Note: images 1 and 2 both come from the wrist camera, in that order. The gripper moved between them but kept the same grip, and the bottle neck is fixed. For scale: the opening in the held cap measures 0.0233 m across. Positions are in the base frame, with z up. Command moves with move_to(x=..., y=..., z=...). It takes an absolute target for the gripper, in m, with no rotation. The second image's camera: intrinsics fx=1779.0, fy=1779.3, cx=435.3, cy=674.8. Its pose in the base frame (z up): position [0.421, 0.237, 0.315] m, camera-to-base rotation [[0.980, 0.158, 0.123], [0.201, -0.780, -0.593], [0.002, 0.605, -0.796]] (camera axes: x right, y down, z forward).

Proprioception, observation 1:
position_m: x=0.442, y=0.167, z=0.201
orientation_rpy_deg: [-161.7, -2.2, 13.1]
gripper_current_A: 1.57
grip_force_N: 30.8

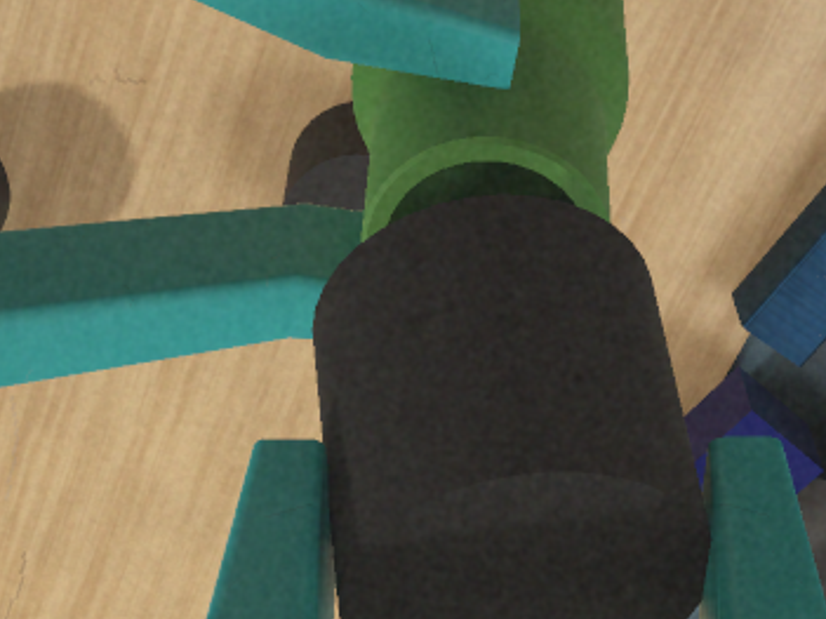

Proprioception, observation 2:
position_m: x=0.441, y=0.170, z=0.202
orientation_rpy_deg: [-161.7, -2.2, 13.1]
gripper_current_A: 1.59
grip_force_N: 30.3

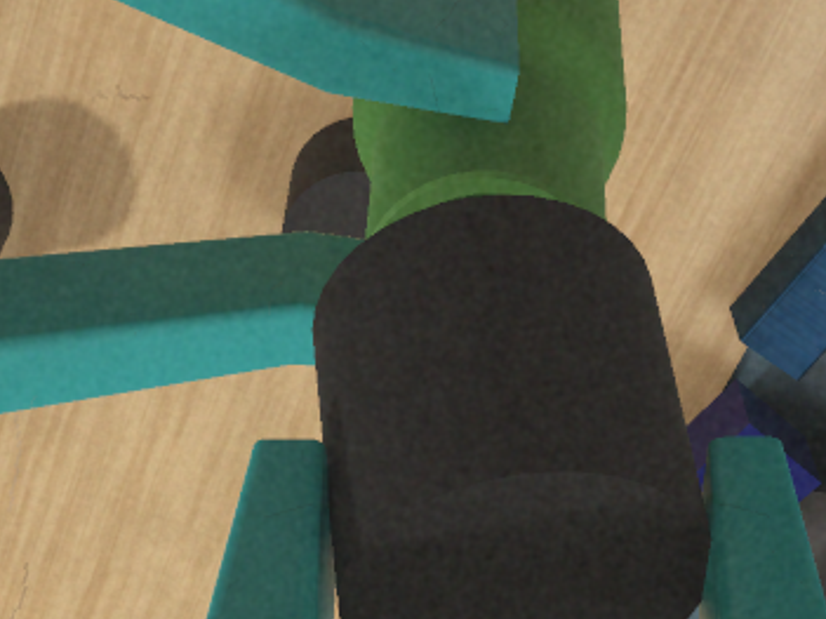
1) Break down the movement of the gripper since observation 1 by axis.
x=-0.001, y=0.003, z=0.001
